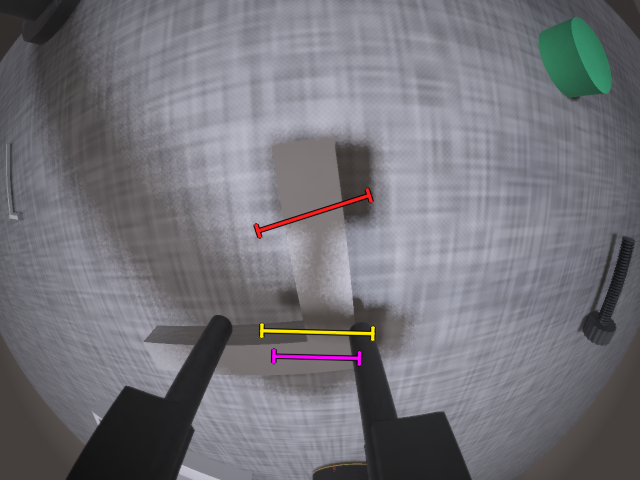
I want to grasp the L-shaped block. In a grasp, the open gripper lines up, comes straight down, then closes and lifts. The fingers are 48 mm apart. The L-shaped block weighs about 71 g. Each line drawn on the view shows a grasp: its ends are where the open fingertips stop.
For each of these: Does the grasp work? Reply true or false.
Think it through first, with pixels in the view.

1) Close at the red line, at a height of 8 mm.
Open fingertips: (257, 230) and (369, 195)
Way in: clear.
The fingers overlap it by 10 mm from their tips.
Width at the pads: 22 mm
Once gripped, the pads press on it about 10° from head-on.
Weight: about 71 g
Center of mass: (267, 315), 53 mm horizontally from the middle of where it's gripped
The pads can hold that.
Answer: true
